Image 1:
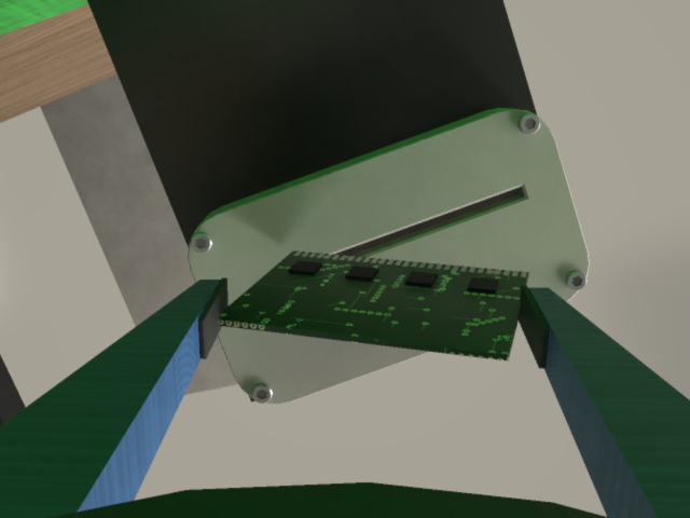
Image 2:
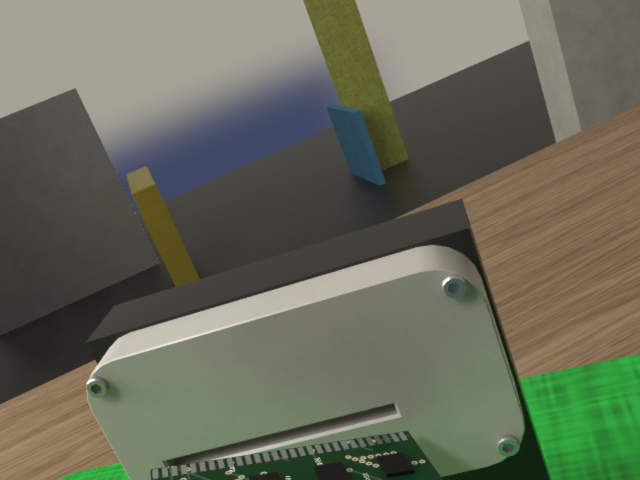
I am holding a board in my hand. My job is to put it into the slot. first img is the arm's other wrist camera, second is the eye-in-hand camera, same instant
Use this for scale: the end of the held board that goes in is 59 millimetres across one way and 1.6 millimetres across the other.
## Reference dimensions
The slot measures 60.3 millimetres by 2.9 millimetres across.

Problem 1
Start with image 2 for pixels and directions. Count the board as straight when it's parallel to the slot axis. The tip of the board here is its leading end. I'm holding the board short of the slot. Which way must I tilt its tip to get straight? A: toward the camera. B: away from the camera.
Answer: A
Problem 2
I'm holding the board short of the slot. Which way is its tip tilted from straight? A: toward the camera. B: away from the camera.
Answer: B
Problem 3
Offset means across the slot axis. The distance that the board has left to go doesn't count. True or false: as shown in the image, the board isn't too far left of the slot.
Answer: True
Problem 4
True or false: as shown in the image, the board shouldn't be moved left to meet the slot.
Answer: False
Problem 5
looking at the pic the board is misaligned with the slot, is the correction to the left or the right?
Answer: to the left
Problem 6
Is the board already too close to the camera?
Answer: Yes
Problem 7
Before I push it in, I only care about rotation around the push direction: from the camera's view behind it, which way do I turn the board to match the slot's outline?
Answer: Counterclockwise
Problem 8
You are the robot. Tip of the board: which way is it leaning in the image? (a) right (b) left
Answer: b
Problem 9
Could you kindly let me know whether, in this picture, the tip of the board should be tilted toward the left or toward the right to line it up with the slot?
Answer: The tip should be tilted toward the right.
